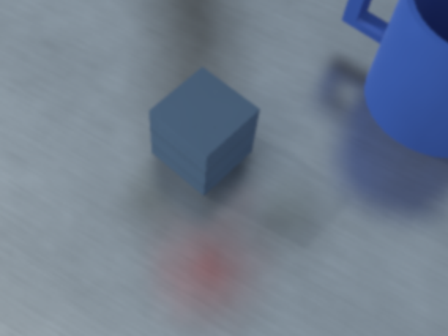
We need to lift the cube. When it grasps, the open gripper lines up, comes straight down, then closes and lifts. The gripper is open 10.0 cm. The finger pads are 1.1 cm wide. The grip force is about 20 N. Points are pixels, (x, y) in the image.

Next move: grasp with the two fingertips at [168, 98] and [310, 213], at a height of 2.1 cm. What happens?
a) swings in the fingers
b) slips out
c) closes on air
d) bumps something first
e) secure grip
e
